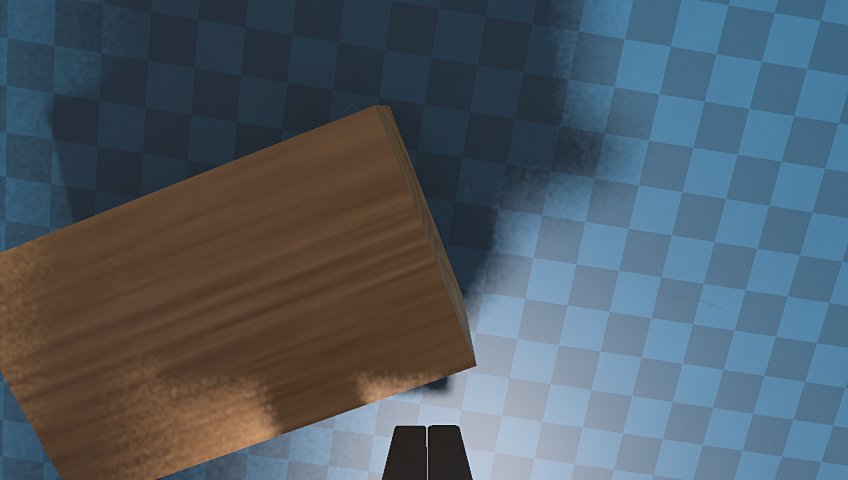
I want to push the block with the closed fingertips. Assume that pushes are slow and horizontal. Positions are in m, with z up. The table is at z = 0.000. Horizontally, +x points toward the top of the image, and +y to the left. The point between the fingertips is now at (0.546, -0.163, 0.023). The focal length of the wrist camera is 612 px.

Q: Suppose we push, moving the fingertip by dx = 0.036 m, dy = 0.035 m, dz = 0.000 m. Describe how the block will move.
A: It slides along with almost no turn.

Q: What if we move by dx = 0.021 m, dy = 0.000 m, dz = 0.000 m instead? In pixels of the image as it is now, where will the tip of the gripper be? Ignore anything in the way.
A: (427, 383)

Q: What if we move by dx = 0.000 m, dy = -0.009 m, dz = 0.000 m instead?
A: (460, 458)
